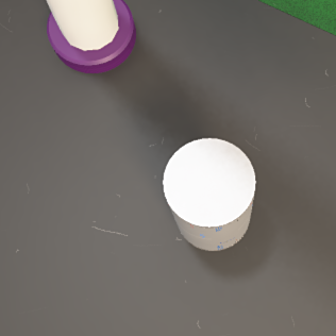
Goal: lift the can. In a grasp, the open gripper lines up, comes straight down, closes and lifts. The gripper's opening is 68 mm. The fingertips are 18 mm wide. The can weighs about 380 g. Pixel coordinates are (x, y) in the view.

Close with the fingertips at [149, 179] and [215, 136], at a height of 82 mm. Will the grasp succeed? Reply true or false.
false
